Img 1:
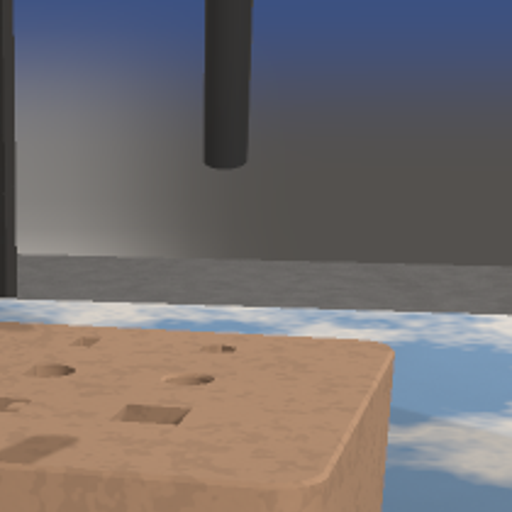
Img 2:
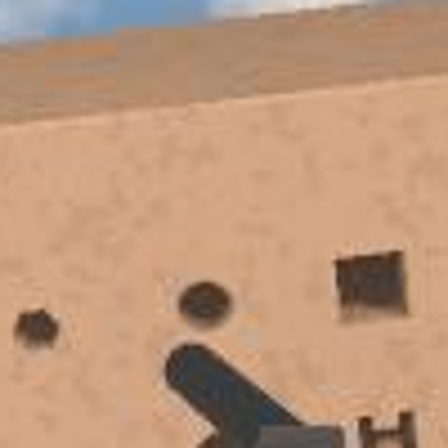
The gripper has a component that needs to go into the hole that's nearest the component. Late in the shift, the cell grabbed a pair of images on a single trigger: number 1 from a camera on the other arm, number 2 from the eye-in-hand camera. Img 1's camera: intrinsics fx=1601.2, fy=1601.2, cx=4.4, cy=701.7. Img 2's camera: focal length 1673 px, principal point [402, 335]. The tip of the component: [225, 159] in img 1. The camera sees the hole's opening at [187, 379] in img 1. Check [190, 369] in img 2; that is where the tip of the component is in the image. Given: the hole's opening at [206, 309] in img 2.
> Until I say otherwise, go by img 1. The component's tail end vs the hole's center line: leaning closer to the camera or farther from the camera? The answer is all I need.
Closer
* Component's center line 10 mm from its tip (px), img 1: [227, 78]
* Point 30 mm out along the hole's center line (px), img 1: [195, 133]
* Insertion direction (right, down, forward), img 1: [0.01, 0.91, 0.41]
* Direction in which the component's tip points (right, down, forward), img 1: [0.07, 0.74, 0.67]
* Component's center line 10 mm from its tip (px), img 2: [224, 397]
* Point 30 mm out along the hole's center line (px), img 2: [211, 411]
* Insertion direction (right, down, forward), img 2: [-0.13, -0.35, 0.93]
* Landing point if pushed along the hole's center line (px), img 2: [188, 282]
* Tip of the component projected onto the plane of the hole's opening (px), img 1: [216, 378]
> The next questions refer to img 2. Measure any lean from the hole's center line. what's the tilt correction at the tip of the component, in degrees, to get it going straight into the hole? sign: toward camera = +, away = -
+5°
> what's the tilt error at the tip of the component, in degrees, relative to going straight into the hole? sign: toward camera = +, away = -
-5°
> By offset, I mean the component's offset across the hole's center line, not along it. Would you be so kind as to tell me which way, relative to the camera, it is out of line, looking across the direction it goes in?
Toward the camera
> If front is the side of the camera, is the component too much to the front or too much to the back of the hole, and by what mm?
Too much to the front, 3.3 mm.
